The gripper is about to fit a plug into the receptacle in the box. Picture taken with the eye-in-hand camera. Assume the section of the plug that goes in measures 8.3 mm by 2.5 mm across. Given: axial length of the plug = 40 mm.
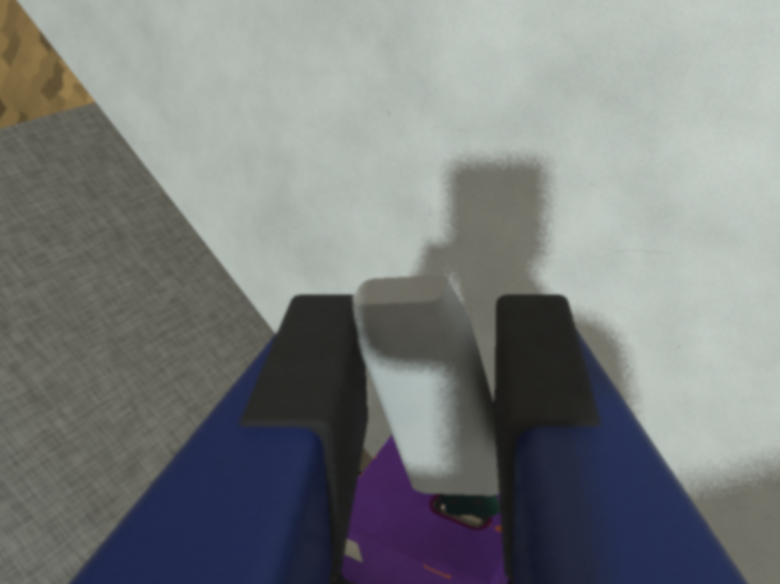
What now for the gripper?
Tilt the plug's tail end 7° right and 4° towards the camera, pivoting on its tip. Roll it 16° clockwise, as seen from its tail end. Move the plug 1.8 mm left and 2.9 mm away from the camera. Then slide it straight in.
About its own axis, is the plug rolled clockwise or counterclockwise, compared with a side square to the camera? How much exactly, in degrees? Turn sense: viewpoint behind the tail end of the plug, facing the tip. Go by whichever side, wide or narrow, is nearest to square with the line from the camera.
Clockwise, 27°
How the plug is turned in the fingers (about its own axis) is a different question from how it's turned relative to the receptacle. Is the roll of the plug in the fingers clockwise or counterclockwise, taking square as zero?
Clockwise
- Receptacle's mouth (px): [460, 510]
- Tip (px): [473, 510]
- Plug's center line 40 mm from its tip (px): [400, 290]
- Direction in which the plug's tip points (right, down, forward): [0.23, 0.82, 0.52]
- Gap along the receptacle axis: 3.4 mm
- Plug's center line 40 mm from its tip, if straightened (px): [441, 296]
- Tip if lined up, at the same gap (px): [458, 495]
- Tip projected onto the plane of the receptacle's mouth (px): [475, 524]
